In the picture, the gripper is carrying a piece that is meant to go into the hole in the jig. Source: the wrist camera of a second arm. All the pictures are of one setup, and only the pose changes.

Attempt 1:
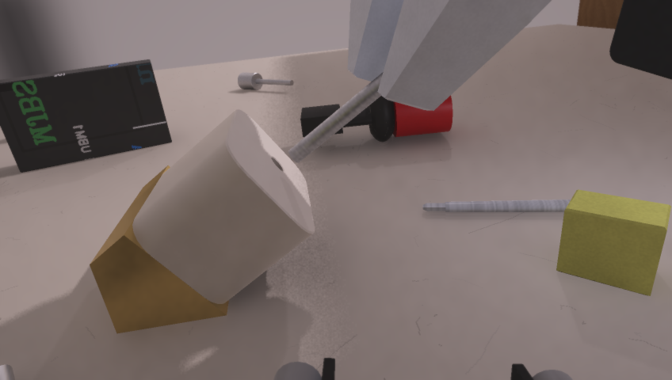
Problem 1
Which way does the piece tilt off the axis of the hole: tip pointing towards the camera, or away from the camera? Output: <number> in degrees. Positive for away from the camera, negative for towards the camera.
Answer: 7

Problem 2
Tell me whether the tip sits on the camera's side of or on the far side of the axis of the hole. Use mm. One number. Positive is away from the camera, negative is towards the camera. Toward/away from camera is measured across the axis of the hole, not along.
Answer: -2.5

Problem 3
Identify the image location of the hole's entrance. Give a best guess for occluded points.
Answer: (277, 164)

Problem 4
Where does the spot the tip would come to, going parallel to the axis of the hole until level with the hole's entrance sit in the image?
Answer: (279, 168)

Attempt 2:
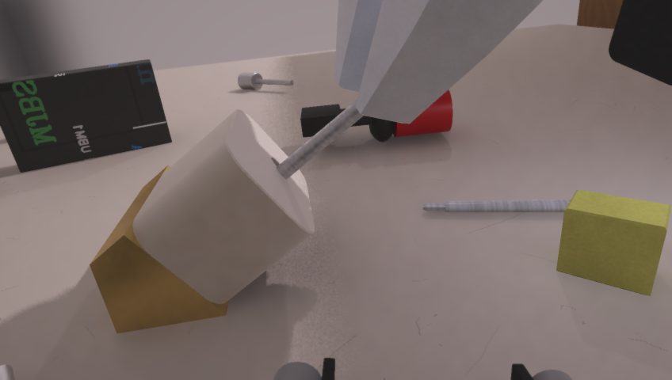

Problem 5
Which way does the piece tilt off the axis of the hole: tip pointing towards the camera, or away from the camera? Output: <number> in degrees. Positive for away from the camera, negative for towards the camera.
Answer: -2

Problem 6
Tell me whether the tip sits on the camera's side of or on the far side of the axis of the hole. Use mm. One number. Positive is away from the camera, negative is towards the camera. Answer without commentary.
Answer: -5.4

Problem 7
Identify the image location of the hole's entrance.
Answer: (277, 164)

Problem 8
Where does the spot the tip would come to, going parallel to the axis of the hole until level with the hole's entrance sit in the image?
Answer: (281, 173)

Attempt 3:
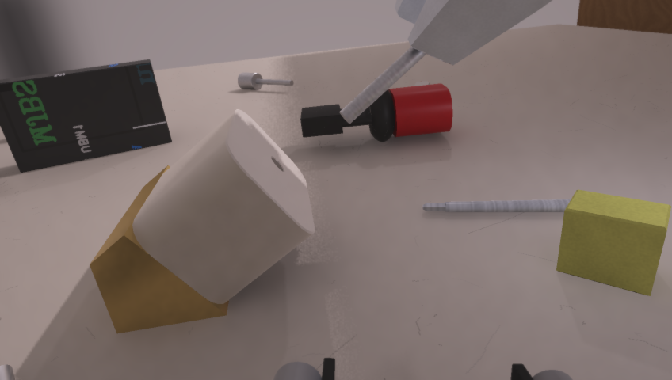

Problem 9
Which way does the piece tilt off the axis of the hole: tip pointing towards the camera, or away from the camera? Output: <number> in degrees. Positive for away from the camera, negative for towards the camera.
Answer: -10

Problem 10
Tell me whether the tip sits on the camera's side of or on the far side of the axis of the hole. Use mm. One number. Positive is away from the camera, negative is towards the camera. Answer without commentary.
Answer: 1.5

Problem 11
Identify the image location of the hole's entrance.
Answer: (277, 164)

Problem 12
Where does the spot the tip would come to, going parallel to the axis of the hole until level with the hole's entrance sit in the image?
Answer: (283, 168)

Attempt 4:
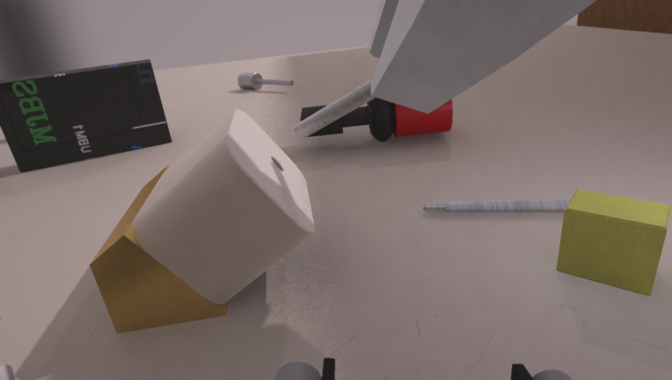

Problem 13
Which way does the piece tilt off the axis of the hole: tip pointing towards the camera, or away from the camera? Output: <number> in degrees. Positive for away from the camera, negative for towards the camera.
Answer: 20

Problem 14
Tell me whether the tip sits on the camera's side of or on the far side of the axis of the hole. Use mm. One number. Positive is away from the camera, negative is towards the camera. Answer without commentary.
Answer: -2.1

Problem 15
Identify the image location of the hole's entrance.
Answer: (277, 164)

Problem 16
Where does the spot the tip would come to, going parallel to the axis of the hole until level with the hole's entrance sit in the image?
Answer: (269, 156)

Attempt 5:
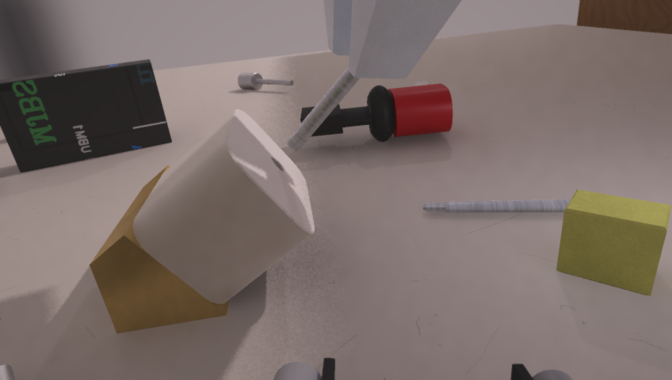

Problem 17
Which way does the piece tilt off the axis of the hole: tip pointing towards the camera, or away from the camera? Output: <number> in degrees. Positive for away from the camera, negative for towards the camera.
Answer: 6

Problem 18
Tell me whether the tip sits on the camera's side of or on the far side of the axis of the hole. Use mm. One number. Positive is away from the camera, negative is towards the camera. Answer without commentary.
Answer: 3.1

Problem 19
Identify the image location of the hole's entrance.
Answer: (277, 164)

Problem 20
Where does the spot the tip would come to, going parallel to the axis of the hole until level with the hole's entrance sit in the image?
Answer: (276, 159)

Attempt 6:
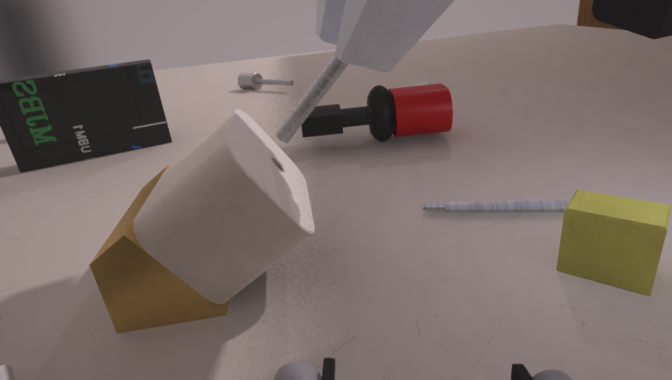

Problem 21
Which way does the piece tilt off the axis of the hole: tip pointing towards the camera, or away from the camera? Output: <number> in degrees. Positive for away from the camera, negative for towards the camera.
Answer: 7

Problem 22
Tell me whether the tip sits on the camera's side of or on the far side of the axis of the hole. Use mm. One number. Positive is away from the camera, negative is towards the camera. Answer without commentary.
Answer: 4.7

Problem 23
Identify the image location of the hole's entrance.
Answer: (277, 164)

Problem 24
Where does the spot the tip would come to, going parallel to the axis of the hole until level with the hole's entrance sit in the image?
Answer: (268, 148)

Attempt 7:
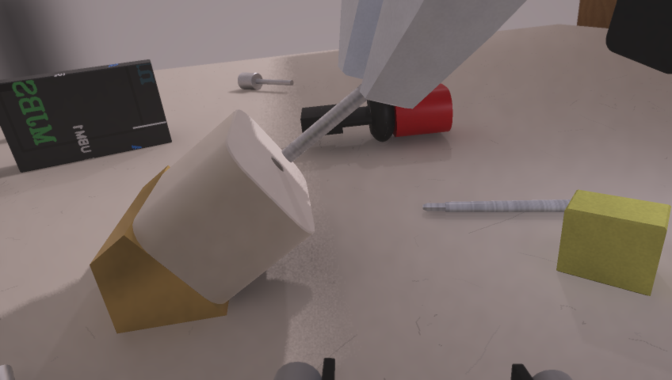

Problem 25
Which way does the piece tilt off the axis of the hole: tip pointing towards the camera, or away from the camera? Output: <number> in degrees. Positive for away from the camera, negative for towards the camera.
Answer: 0

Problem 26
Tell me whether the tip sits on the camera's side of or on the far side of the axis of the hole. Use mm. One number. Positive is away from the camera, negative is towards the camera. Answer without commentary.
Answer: 0.0

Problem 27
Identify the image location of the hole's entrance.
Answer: (277, 164)

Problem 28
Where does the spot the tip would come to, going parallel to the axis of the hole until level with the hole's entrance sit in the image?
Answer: (277, 164)
